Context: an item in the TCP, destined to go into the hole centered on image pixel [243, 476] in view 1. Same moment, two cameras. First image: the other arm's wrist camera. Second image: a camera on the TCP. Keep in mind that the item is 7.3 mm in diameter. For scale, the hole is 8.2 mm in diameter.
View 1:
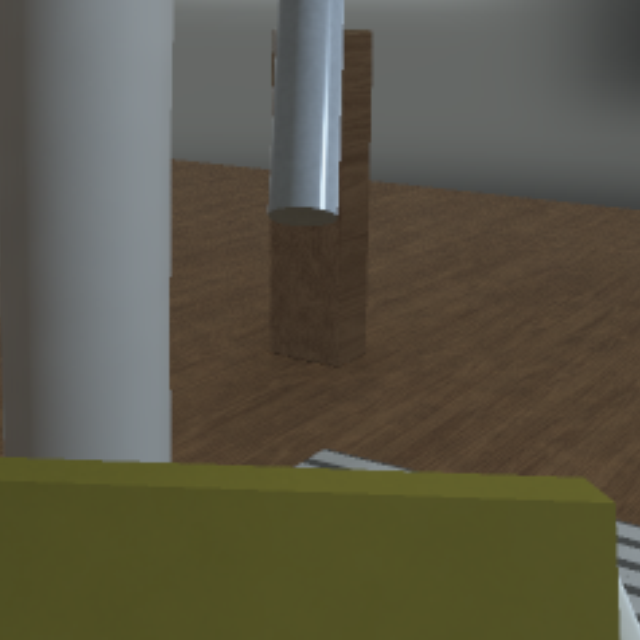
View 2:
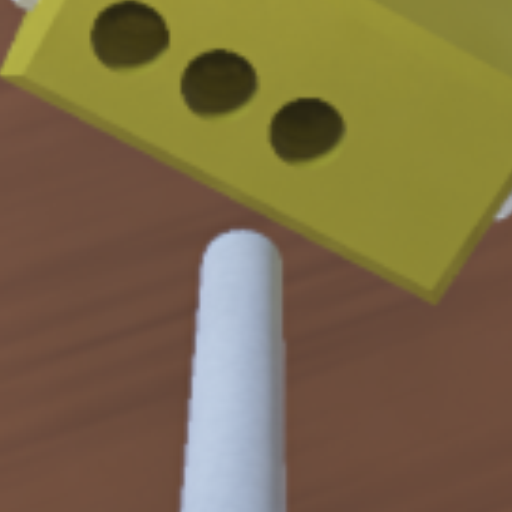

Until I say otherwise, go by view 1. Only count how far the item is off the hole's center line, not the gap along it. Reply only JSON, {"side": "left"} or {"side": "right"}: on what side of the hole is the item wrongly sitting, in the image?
{"side": "right"}
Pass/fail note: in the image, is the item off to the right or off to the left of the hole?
Off to the right
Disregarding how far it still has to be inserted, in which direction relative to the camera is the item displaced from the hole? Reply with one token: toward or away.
away
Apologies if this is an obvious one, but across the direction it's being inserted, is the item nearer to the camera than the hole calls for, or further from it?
further
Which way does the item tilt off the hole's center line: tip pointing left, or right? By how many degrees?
0.0°
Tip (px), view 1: (302, 216)
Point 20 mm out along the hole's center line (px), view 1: (253, 269)
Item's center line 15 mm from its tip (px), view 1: (307, 82)
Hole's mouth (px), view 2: (307, 133)
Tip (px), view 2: (242, 266)
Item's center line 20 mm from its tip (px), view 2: (238, 376)
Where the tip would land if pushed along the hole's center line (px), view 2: (246, 154)
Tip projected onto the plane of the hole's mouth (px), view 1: (292, 482)
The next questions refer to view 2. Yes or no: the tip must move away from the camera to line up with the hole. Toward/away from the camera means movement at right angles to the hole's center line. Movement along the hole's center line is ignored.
No
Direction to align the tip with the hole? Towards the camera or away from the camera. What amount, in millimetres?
2 mm towards
